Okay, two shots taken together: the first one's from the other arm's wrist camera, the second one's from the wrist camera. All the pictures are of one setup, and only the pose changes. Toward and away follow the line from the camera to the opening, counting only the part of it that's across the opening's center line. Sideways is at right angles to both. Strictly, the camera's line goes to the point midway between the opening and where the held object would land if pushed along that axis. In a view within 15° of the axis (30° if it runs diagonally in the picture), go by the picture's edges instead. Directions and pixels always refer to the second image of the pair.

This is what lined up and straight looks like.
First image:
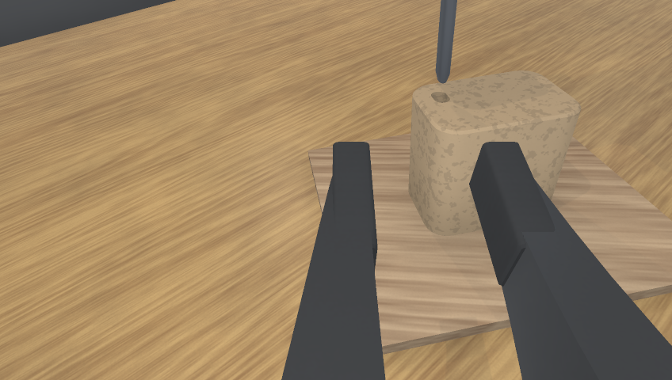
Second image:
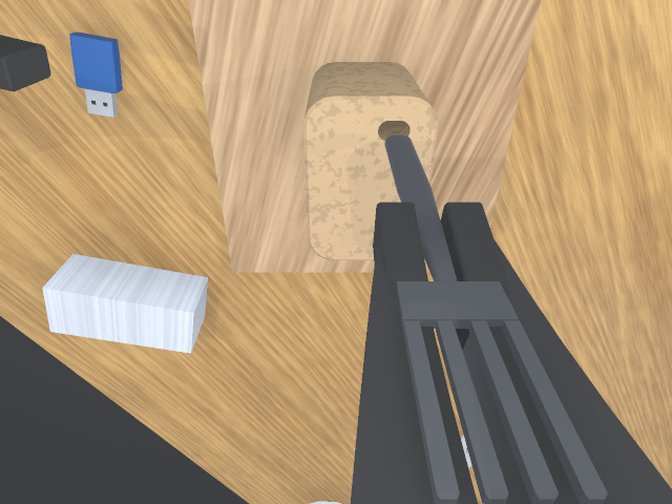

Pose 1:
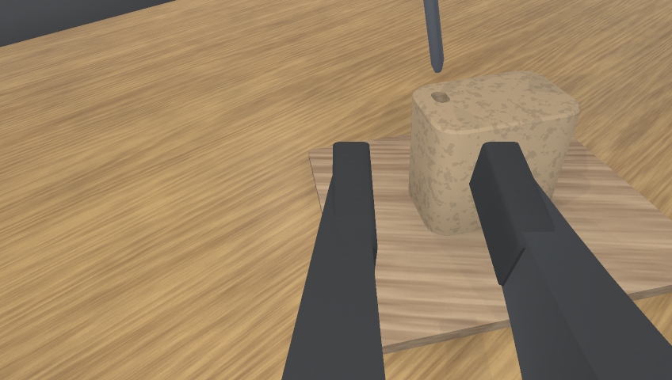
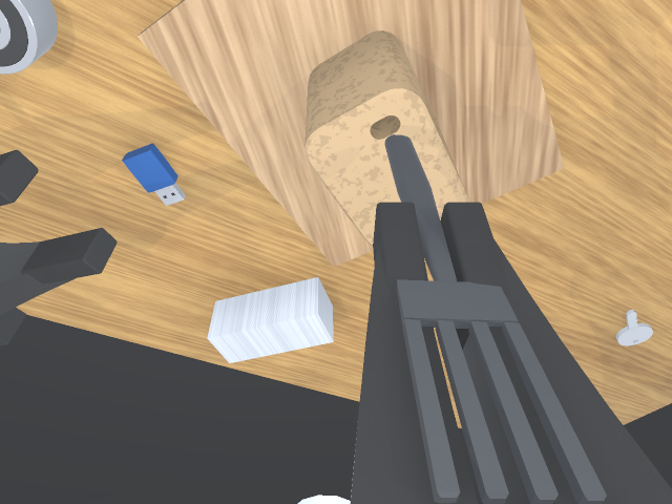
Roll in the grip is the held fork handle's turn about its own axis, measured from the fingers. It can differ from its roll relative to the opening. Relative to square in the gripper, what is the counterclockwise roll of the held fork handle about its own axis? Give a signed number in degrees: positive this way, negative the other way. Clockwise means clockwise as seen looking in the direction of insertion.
-2
